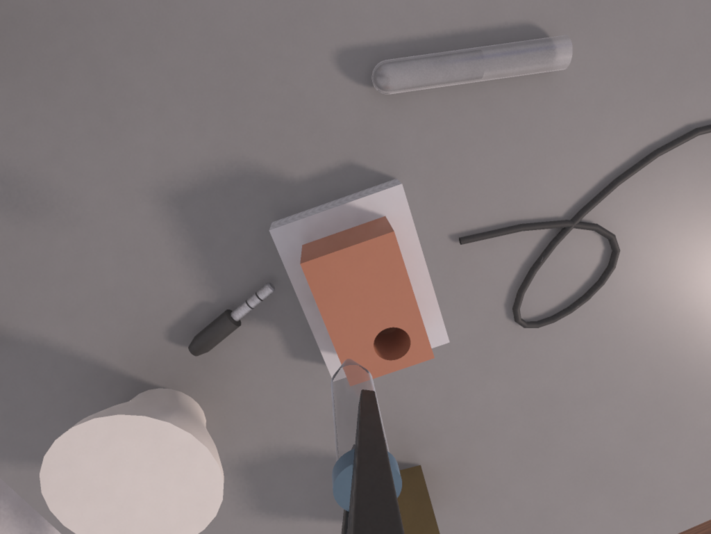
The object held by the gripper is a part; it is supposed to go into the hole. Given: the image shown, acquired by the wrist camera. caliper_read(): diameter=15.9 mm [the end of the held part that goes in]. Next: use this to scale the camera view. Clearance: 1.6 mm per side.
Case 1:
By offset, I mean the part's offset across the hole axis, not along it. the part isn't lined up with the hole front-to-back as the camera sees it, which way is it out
forward, toward the camera

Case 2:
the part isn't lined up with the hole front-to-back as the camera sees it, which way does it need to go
back, away from the camera

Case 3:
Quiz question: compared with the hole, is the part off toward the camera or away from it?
Toward it

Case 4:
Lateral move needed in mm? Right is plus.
20.8 mm

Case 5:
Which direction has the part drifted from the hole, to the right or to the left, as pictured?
It has drifted to the left.

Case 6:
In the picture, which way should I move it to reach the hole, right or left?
right
